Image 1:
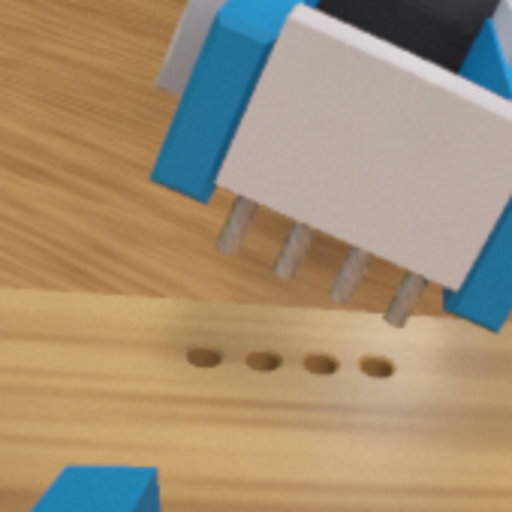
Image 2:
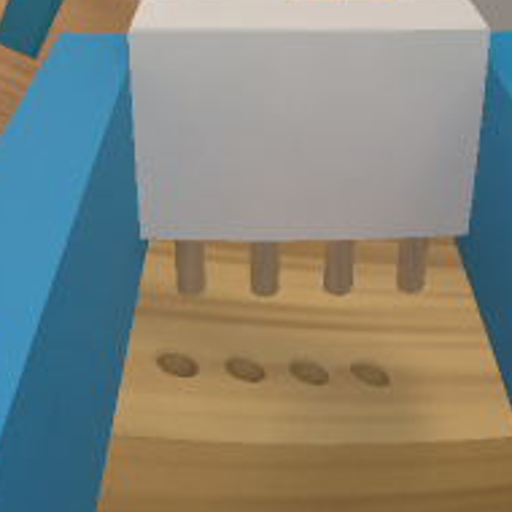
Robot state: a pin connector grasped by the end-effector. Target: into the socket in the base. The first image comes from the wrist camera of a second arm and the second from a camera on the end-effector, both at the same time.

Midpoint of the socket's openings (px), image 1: [291, 360]
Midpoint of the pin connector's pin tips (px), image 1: [310, 285]
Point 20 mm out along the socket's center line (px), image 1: [312, 234]
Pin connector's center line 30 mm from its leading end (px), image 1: [410, 83]
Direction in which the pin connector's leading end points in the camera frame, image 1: [-0.42, 0.79, 0.44]
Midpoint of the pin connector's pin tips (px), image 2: [301, 288]
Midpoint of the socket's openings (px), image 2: [279, 369]
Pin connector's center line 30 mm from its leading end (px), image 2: [308, 35]
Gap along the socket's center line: 12.1 mm
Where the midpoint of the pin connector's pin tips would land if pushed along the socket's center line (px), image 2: [272, 371]
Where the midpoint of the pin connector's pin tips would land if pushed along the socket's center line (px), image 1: [298, 358]
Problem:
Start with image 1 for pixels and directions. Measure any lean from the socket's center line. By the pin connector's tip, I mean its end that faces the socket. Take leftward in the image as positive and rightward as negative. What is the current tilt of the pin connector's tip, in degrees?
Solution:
15°
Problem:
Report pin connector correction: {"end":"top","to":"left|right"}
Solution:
{"end":"top","to":"left"}
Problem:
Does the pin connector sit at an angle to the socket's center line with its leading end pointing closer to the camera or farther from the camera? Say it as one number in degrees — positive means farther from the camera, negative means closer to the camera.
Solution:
-6
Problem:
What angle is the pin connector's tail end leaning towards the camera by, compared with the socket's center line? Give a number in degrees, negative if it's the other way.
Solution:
-6
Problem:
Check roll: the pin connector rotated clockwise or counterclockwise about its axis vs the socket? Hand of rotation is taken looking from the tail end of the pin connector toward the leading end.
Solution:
Clockwise
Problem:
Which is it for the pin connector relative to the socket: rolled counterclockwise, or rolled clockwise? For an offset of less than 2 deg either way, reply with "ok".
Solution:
Clockwise
